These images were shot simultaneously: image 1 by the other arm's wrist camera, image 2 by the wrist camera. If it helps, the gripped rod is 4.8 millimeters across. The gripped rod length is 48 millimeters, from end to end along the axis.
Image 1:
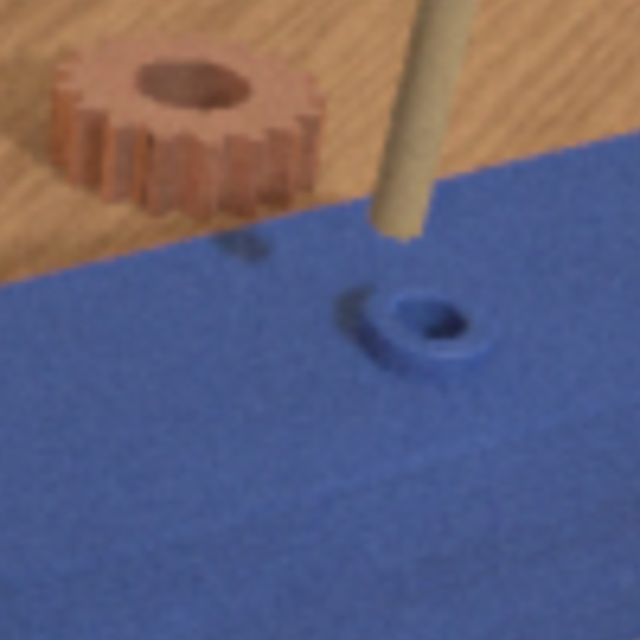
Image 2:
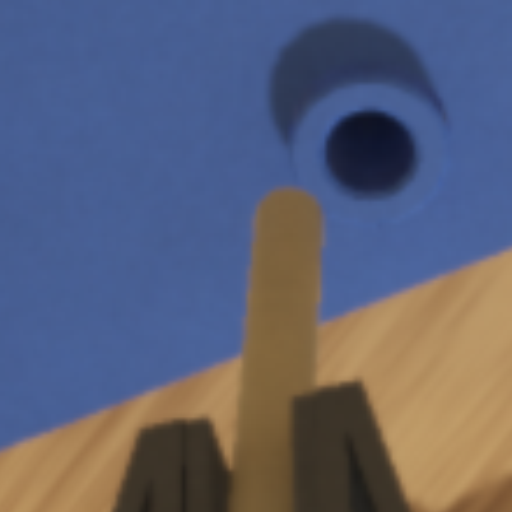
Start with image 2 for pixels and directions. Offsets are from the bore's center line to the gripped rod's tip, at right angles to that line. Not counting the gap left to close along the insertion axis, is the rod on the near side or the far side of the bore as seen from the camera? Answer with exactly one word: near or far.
far
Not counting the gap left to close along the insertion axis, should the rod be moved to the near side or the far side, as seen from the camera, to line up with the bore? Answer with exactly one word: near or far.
near
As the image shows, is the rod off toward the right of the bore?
No
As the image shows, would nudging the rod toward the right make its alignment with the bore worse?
No
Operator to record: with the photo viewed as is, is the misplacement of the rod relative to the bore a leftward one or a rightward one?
Leftward
